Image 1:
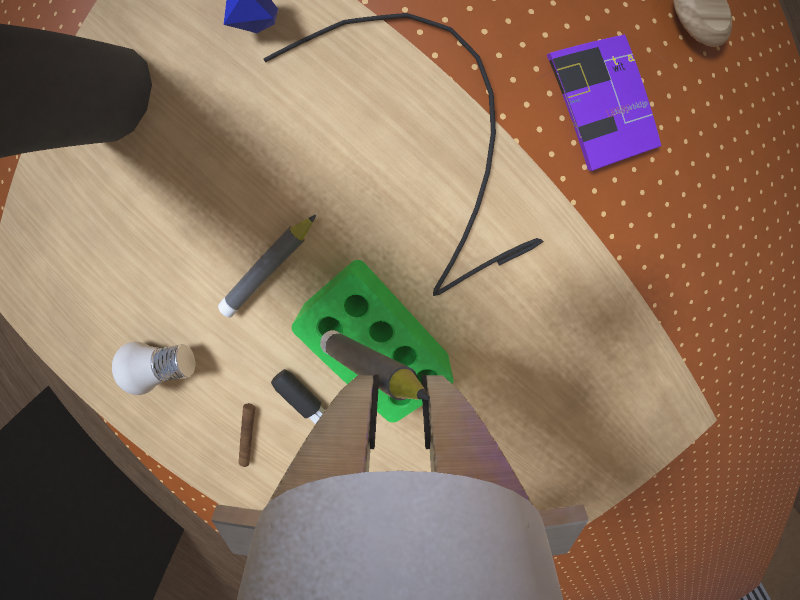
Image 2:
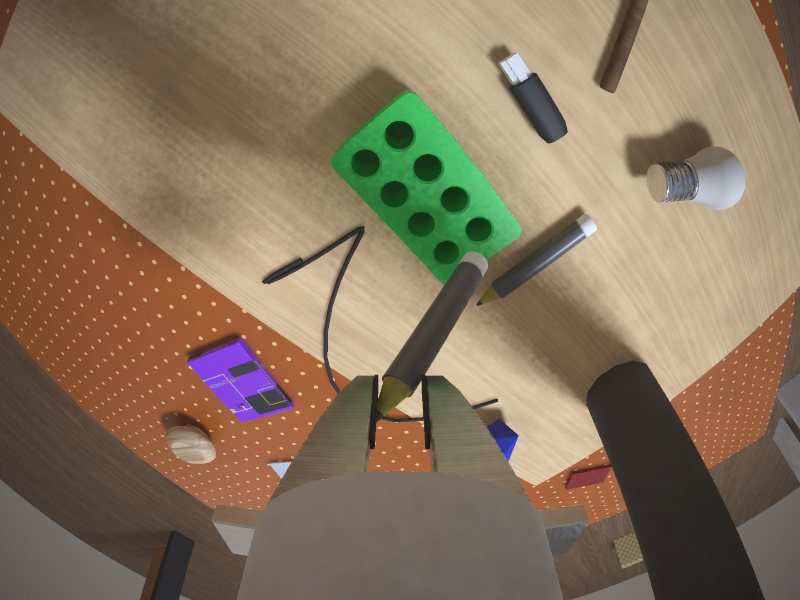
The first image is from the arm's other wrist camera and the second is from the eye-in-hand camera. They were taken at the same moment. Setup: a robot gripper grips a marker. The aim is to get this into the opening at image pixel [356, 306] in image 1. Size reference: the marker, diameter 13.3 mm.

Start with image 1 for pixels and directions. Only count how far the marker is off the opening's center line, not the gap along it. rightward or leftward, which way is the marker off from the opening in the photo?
leftward

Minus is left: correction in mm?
7.7 mm

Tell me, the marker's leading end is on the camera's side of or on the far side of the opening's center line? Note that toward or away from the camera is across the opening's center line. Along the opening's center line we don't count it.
Far side

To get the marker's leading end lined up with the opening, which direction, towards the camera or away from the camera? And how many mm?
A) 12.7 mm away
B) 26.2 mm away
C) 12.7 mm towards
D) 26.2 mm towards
C

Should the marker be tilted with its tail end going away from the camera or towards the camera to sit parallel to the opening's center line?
Away

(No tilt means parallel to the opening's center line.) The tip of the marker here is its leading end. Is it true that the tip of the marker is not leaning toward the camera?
Yes

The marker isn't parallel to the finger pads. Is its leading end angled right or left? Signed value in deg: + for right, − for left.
-29.1

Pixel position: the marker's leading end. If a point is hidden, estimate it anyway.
(331, 342)

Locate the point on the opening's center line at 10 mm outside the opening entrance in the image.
(354, 313)

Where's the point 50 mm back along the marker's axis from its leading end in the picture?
(369, 364)

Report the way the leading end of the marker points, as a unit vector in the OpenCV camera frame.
[-0.49, -0.10, 0.87]

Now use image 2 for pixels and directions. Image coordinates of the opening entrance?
(446, 253)

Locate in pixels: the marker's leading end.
(476, 261)

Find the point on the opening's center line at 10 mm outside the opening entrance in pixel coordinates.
(448, 262)

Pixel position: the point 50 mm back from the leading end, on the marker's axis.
(432, 332)

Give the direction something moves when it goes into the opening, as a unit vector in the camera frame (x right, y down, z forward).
[0.00, -0.54, 0.84]

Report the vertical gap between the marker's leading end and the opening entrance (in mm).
27.2 mm

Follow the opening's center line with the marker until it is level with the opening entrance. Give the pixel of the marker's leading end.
(467, 238)

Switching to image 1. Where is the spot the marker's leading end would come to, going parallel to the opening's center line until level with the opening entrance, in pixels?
(338, 321)

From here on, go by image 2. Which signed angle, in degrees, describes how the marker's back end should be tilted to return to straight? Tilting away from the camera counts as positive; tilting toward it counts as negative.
-3.7°

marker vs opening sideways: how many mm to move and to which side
13.8 mm, left
